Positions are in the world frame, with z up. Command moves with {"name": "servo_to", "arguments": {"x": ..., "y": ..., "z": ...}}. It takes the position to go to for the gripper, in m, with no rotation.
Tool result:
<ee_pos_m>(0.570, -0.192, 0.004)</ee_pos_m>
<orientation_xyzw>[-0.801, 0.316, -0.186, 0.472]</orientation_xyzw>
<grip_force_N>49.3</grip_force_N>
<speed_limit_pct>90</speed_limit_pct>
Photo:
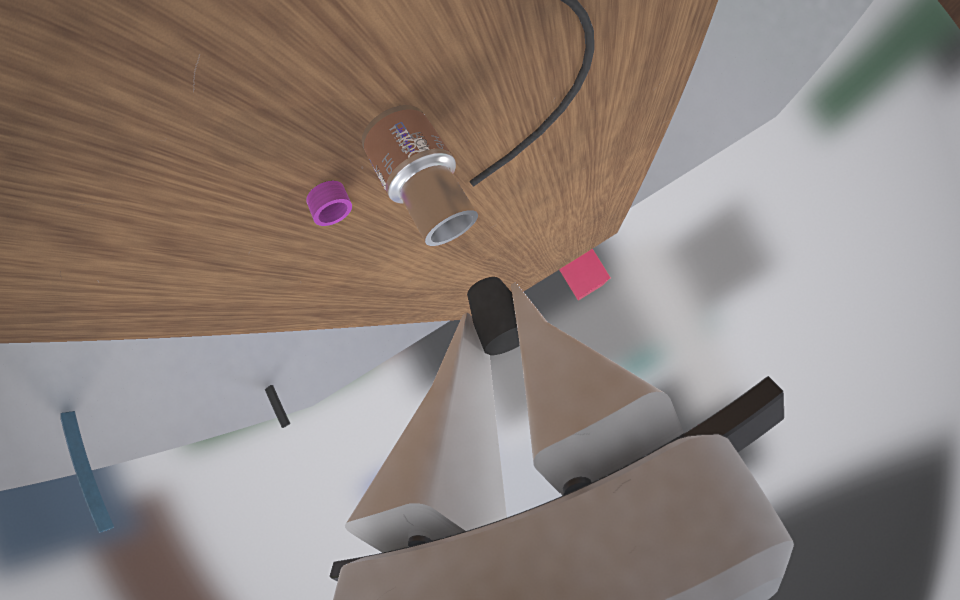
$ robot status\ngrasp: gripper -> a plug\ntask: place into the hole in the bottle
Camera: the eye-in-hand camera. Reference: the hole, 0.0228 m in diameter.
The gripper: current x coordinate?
0.570
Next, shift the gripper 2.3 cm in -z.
{"name": "servo_to", "arguments": {"x": 0.570, "y": -0.192, "z": -0.019}}
